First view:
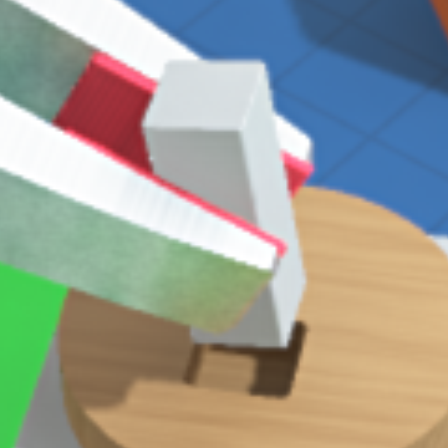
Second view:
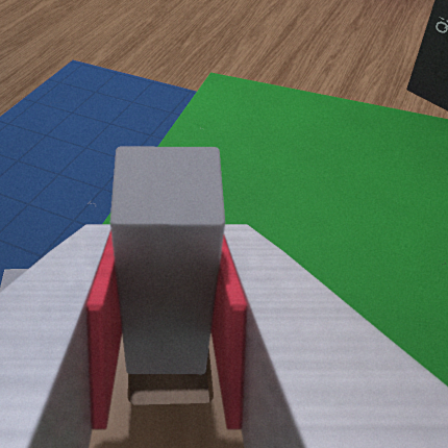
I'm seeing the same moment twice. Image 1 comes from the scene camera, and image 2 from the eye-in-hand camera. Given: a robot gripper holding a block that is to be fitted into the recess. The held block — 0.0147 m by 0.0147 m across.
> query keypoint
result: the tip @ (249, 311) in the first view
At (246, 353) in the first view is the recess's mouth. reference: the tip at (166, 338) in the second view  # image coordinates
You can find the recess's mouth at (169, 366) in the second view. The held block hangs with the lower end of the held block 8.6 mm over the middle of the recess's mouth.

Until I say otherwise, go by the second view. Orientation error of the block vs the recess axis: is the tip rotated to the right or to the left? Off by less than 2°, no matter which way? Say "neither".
neither
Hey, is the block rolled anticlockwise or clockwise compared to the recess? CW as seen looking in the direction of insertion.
Clockwise
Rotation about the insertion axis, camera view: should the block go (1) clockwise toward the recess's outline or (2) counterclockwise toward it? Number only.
2
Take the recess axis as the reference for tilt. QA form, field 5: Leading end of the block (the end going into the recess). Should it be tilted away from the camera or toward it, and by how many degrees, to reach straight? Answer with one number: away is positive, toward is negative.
-7°
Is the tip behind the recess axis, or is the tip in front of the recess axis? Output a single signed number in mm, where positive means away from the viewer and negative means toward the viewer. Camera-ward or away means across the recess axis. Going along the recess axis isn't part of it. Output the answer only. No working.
0.5
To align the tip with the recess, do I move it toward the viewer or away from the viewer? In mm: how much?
Toward, 0.5 mm
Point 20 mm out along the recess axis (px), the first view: (243, 260)
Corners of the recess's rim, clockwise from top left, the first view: (204, 308), (309, 322), (289, 400), (181, 385)
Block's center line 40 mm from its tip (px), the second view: (167, 199)
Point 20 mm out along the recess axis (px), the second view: (170, 303)
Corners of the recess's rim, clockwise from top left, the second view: (129, 333), (207, 332), (214, 402), (127, 405)
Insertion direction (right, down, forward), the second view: [0.00, 0.72, 0.69]
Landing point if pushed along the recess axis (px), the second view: (166, 364)
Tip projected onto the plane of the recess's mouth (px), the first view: (250, 350)
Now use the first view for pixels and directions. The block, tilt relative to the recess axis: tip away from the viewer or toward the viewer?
Toward
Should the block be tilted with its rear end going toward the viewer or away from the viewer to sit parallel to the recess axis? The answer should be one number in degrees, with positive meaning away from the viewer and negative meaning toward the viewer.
-2
